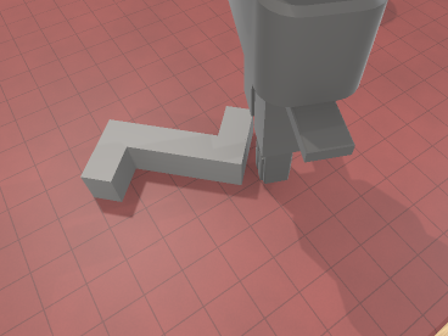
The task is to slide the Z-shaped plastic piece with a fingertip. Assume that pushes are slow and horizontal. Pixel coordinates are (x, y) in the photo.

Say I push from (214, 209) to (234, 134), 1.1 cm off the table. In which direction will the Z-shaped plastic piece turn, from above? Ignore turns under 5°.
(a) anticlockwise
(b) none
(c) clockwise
a
